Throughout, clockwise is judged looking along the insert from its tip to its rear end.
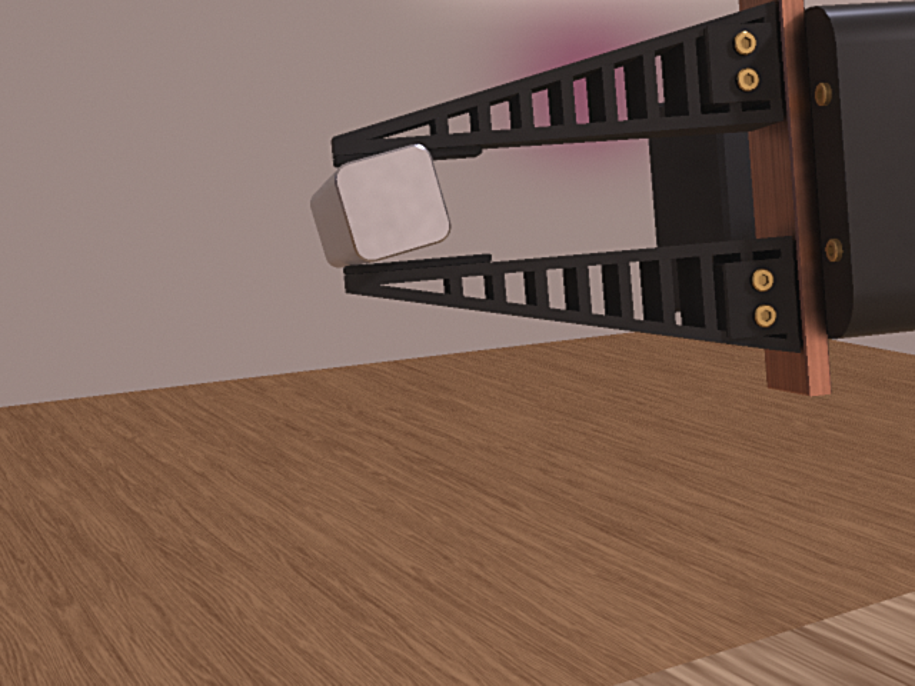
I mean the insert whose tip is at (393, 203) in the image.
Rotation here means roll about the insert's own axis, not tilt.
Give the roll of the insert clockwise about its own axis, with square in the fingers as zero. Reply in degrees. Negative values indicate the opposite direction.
-11
